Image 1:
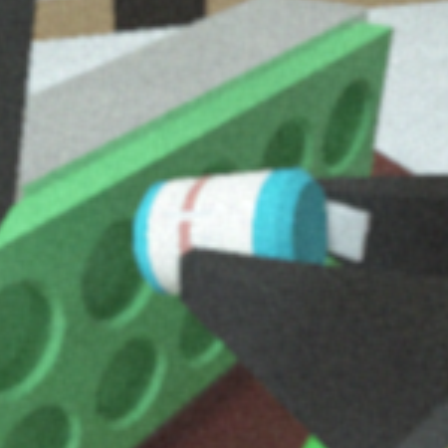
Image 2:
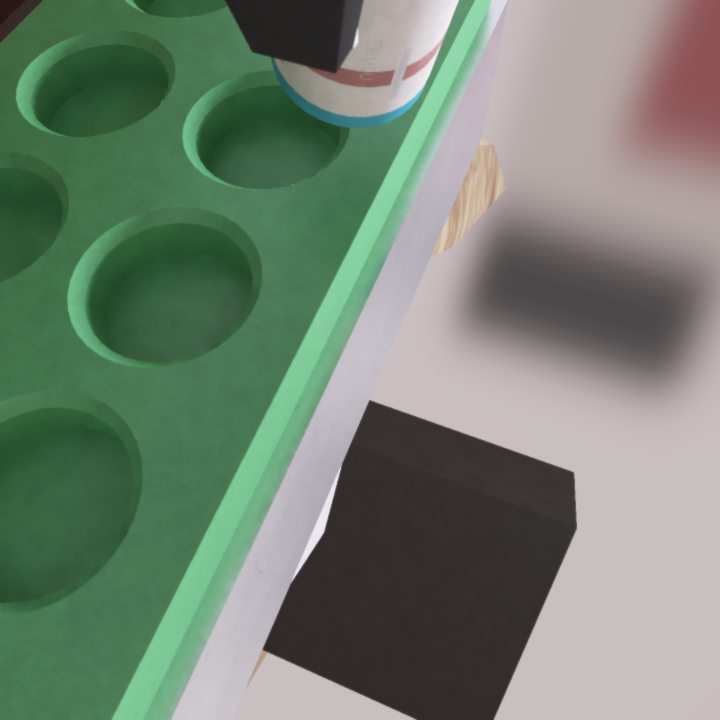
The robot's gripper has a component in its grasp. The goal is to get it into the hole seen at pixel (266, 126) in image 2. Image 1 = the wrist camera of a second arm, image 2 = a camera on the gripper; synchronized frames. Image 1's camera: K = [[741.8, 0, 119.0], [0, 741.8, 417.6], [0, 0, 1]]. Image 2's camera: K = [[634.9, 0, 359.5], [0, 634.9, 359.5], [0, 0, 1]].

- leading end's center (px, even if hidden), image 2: (349, 64)
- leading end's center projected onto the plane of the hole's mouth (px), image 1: (110, 221)
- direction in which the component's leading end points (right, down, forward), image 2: [-0.14, 0.19, 0.97]

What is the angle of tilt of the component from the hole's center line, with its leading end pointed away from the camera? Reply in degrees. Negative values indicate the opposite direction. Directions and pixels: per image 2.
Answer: 18

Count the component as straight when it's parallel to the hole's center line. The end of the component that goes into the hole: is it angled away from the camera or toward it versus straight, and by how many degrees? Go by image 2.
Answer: Away from the camera, 18°
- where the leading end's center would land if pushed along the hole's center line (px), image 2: (352, 138)

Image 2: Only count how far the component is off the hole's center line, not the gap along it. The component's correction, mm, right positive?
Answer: -13 mm

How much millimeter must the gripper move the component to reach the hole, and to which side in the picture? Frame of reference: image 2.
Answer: 13 mm to the left
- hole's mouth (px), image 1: (123, 273)

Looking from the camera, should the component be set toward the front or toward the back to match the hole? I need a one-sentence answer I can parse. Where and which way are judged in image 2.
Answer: It should be set toward the back.

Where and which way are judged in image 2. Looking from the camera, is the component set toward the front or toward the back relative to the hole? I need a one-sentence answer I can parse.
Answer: It is set toward the front.
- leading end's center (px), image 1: (158, 239)
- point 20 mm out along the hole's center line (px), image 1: (196, 305)

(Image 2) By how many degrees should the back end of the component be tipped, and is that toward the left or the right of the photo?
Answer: 7°, toward the left.
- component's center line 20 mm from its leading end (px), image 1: (253, 235)
